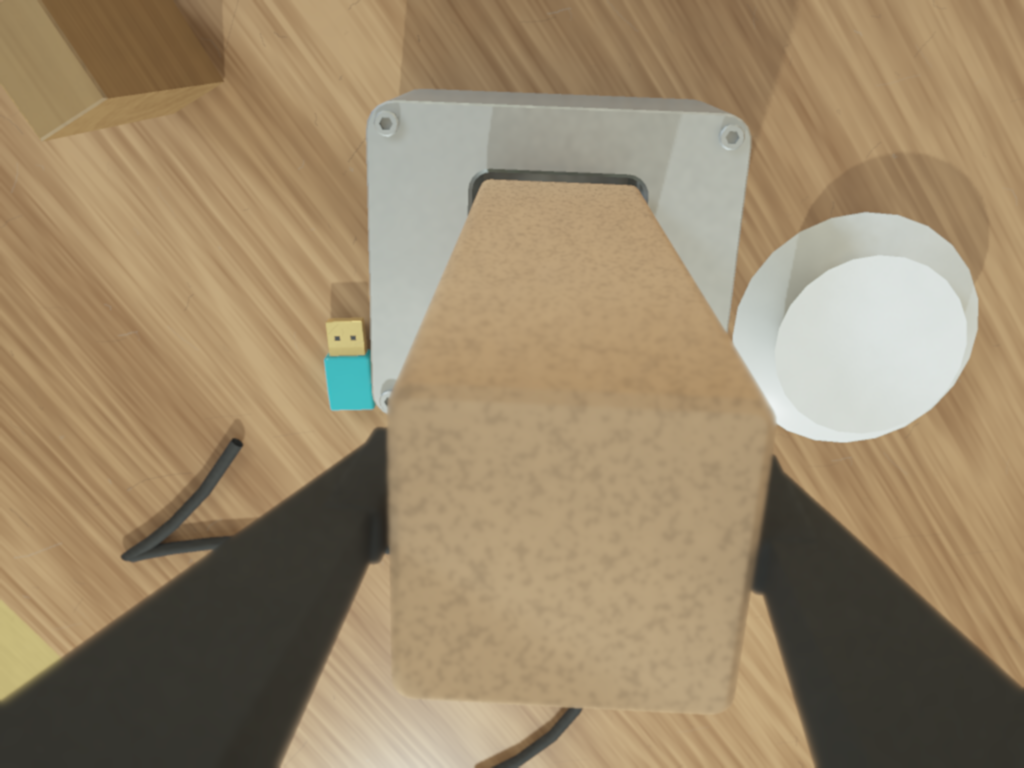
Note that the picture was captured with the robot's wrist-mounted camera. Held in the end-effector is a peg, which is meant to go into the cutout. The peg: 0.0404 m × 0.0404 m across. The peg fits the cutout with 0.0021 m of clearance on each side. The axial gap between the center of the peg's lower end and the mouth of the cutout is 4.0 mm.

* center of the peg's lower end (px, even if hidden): (556, 260)
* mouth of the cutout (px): (554, 260)
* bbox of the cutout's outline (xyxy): [469, 171, 646, 344]
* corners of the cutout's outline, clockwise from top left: (472, 171), (646, 179), (631, 344), (469, 337)
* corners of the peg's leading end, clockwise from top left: (485, 183), (635, 189), (623, 333), (481, 326)
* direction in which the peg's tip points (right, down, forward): [0.03, -0.36, 0.93]
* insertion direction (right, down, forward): [0.03, -0.36, 0.93]
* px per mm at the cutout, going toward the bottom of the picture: 3.7
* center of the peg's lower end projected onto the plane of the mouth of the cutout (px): (556, 256)
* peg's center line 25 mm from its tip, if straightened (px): (557, 285)
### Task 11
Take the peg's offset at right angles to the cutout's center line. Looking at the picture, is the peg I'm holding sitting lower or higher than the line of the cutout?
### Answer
higher
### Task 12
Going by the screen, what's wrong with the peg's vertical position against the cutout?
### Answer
It's high
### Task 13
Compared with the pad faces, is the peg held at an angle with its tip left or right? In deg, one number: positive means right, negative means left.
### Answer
-3.1
